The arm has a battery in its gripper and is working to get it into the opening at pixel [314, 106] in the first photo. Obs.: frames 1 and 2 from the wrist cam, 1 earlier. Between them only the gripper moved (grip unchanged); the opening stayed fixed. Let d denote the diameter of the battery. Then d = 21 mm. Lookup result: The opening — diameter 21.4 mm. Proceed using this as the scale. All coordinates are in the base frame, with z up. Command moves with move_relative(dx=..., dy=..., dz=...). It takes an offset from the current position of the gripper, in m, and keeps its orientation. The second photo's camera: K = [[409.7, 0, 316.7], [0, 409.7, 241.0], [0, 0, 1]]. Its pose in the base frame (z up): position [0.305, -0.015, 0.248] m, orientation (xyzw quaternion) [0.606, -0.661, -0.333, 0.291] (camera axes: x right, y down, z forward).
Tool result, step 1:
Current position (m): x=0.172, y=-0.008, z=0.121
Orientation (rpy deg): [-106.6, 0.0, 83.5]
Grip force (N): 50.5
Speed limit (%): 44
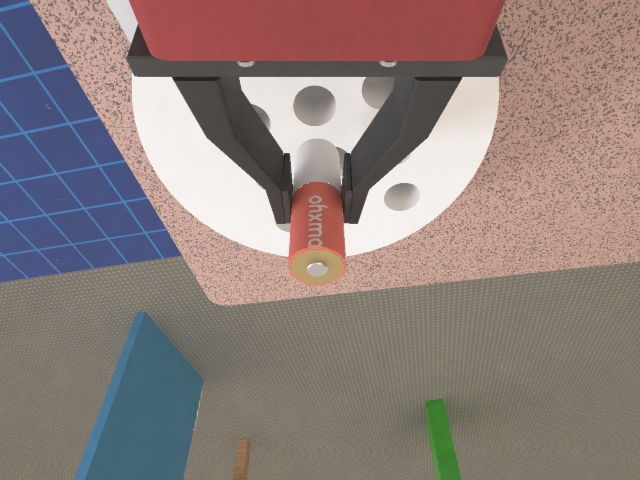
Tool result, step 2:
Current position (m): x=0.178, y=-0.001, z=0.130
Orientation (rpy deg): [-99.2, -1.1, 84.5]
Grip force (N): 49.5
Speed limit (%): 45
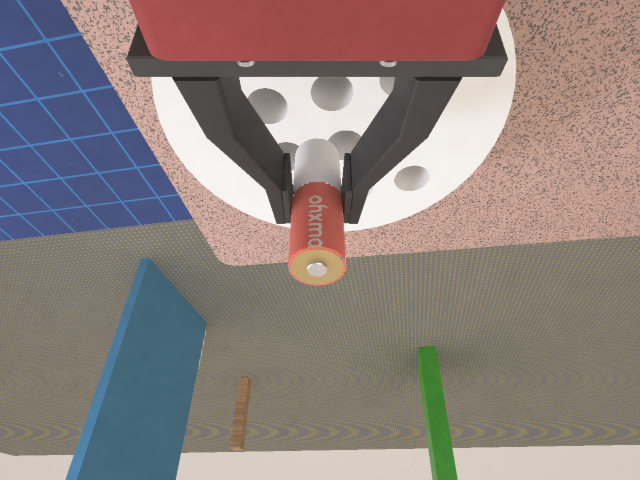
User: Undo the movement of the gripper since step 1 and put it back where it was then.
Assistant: move_relative(dx=-0.006, dy=-0.007, dz=-0.009)
